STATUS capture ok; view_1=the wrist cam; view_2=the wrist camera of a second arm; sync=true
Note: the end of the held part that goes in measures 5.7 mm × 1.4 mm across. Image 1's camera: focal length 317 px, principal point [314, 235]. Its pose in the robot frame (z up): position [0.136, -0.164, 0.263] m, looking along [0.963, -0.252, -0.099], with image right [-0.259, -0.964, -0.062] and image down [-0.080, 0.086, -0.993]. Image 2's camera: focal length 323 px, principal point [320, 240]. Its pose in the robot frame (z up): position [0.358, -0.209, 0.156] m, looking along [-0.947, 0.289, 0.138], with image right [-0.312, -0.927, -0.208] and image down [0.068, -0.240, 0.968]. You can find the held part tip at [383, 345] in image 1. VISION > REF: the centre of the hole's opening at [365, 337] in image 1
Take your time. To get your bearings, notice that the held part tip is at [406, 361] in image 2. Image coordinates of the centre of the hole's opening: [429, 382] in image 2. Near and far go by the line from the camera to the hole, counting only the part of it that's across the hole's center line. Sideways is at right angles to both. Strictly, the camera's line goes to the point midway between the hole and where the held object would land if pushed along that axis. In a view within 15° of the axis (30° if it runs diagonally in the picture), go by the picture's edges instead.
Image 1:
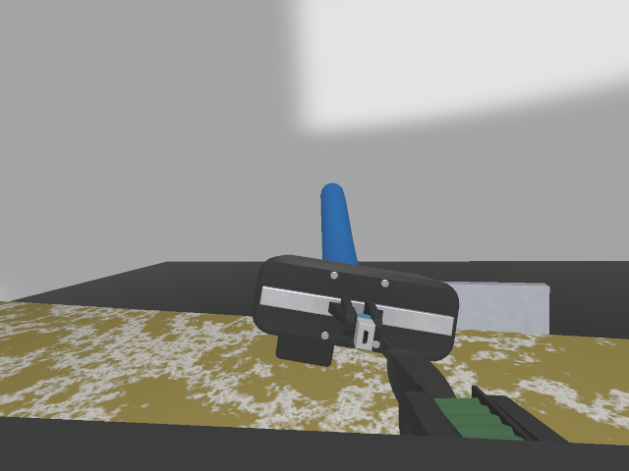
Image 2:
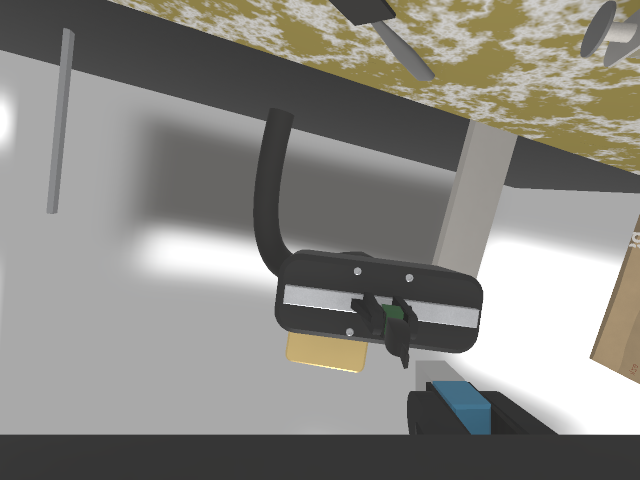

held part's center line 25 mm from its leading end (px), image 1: [408, 374]
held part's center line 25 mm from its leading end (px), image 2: [398, 339]
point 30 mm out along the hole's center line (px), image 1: [374, 359]
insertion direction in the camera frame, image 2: [0.01, 0.00, -1.00]
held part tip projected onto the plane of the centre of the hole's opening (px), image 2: [438, 404]
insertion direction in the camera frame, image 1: [0.05, 0.04, 1.00]

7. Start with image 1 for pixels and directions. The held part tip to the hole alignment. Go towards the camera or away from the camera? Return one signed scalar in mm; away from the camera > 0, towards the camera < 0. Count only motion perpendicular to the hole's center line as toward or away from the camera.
3.6

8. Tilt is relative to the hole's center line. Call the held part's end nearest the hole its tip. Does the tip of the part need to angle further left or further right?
Further right

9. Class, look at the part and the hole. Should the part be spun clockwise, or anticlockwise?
clockwise

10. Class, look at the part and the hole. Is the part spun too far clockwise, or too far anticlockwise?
anticlockwise
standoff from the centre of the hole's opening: 30.6 mm
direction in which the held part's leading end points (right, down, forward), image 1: [-0.07, 0.00, 1.00]
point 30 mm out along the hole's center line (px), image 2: [400, 345]
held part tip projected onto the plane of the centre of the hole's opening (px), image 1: [372, 325]

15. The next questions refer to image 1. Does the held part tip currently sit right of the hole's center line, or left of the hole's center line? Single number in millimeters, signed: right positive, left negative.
5.4

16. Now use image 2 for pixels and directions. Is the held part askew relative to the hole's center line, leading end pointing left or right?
left

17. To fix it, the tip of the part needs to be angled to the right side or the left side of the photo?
It needs to be angled to the right side.
